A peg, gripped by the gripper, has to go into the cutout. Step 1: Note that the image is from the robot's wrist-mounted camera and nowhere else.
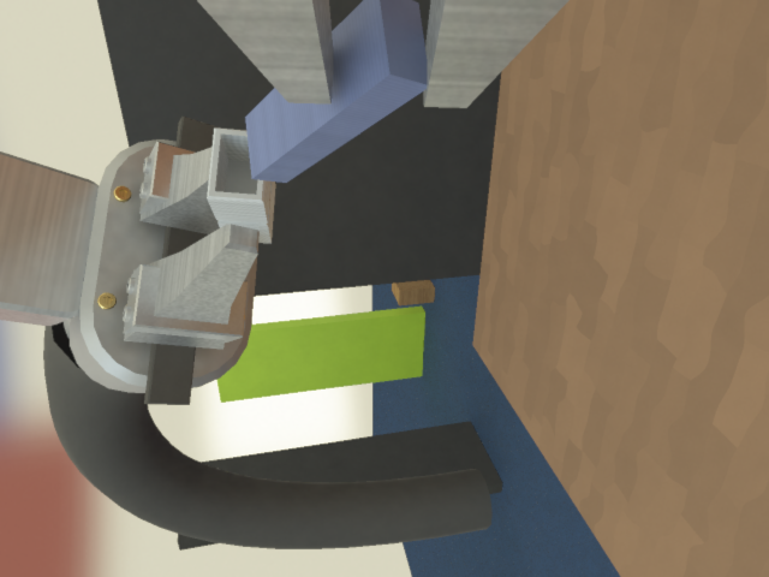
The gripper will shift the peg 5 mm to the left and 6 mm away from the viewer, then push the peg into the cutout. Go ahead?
No. Swing the peg's back end 29° to the left and 9° away from the viewer, pivoting on its tip. Turn it 11° clockwise, as seen from its back end. Then make that move, and slide it straight in.

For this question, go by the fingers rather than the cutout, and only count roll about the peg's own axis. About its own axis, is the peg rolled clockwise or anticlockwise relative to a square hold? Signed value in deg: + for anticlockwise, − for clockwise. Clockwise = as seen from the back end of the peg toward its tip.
11

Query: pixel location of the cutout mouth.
[238, 163]

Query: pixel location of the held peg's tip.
[266, 150]

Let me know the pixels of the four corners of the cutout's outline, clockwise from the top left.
[220, 133], [261, 137], [256, 194], [214, 191]

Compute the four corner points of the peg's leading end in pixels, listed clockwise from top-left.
[245, 117], [279, 123], [286, 182], [251, 179]

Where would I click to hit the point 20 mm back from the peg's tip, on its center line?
[328, 99]

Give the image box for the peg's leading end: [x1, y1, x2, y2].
[245, 117, 286, 182]

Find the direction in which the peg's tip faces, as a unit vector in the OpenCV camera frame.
[-0.62, 0.17, 0.77]

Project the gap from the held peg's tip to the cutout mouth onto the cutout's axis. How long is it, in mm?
15 mm
